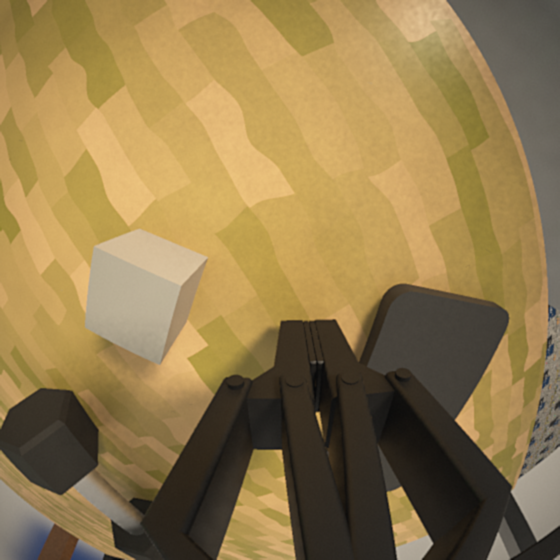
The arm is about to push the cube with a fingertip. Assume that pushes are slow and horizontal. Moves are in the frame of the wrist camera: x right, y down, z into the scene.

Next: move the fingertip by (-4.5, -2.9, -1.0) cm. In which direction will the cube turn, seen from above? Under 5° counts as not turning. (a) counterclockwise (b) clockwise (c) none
a

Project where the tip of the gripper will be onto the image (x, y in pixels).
(188, 271)

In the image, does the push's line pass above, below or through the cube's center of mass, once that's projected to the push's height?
Above it
